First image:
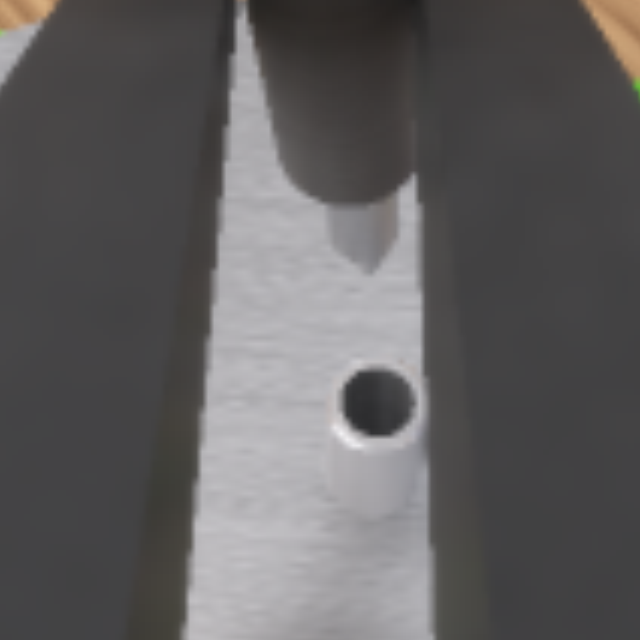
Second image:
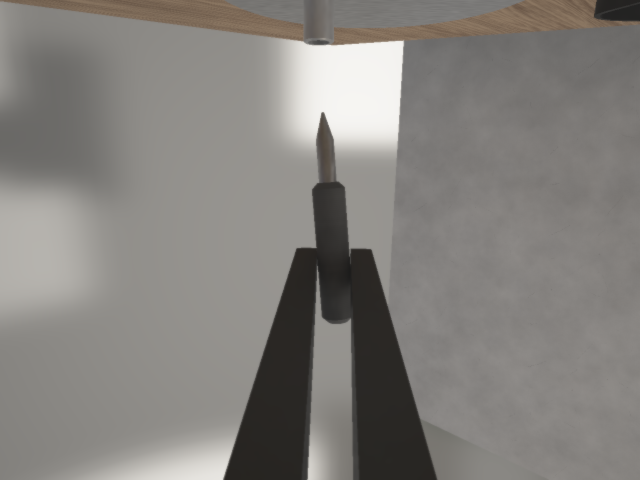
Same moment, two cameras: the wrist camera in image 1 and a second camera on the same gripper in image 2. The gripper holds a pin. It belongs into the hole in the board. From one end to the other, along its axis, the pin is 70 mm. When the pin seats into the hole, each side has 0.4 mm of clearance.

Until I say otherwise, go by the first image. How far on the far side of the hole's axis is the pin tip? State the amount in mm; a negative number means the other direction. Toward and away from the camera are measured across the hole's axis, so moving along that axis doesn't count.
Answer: 3.2
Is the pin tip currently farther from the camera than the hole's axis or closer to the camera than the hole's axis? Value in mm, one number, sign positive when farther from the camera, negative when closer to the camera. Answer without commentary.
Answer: 3.2
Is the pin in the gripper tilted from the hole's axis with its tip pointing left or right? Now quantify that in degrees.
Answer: 4.6° right
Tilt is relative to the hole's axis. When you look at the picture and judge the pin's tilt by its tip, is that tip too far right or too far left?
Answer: The tip is too far right.
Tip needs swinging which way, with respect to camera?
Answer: Toward the camera.
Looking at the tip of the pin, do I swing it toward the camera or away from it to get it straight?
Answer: Toward
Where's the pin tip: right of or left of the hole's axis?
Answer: left
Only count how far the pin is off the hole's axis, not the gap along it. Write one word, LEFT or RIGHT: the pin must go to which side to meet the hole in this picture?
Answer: RIGHT
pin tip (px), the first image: [370, 269]
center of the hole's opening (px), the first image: [377, 401]
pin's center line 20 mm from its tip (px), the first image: [354, 166]
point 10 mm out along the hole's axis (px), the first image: [381, 356]
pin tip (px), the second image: [322, 112]
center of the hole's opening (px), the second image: [318, 42]
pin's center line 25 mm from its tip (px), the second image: [328, 189]
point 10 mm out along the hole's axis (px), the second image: [318, 76]
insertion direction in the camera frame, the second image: [0.00, -0.98, -0.20]
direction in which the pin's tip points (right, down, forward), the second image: [-0.08, -0.99, -0.14]
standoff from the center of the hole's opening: 20.5 mm
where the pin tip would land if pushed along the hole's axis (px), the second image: [323, 44]
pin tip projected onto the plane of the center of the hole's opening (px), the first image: [364, 368]
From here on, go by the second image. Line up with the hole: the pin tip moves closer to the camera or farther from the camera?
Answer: closer
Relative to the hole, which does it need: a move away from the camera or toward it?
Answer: toward
